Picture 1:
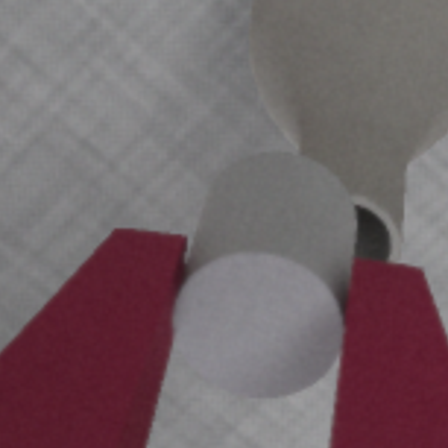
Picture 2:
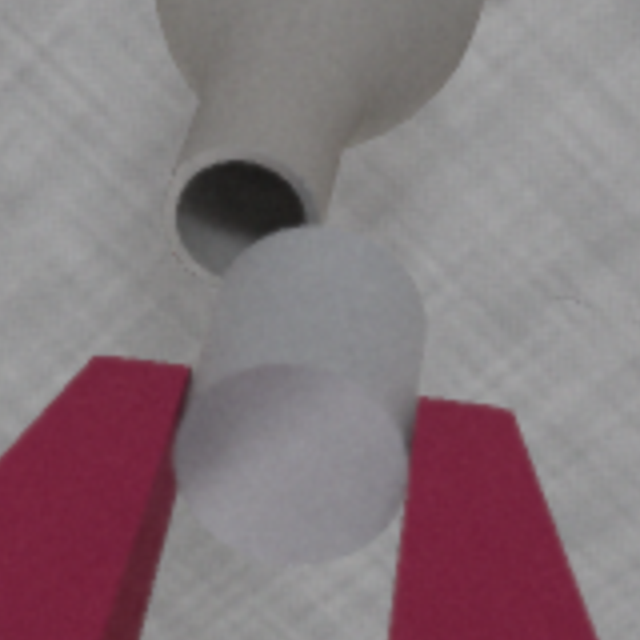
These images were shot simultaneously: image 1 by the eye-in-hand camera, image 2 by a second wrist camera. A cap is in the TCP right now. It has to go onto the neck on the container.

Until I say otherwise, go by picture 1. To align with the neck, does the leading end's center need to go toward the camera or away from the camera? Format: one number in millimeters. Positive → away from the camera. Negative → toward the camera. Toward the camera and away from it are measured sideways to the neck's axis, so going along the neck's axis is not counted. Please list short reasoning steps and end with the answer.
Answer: Picture 1: leading end at x=279, y=220, neck at x=344, y=244
Picture 2: leading end at x=320, y=321, neck at x=241, y=222
Let g be the gap along the axis, d the offset away from picture 1's camera, and s the offset to the right in picture 1
s ≈ -6.0 mm
In picture 1 it looks -1.5 mm out along the axis: 0.49 g + 0.87 d + 0.03 s = -1.5
In picture 2 it looks 4.3 mm out along the axis: 0.45 g - 0.88 d + 0.16 s = 4.3
Solving: g = 4.2 mm, d = -3.9 mm
Answer: 3.9

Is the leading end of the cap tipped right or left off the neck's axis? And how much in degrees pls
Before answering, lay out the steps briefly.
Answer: Leading end at x=279, y=220
10 mm back along its center line: x=268, y=278
If it were straight, that would be at x=269, y=278
The difference has a component of 1.6 px left
At about 12.16 px/mm, that's 1.6 / 12.16 = 0.1 mm
Its tail end leans asin(0.1 / 10) = 1° that way, so its leading end points right
Answer: Right, 1°

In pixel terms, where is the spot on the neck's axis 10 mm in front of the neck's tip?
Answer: x=338, y=301

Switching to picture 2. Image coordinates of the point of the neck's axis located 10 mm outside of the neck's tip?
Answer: x=218, y=293

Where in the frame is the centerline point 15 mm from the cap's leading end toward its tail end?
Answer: x=295, y=442

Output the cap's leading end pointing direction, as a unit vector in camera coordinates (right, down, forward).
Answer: [0.05, -0.58, 0.81]

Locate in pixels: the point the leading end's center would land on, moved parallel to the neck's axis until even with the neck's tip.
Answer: x=327, y=291

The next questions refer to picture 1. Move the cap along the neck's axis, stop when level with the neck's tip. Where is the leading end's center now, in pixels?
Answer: x=283, y=197

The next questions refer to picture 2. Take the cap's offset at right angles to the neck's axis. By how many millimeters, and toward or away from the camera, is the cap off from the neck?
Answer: 3.0 mm away from the camera.

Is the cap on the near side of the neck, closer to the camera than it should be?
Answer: No
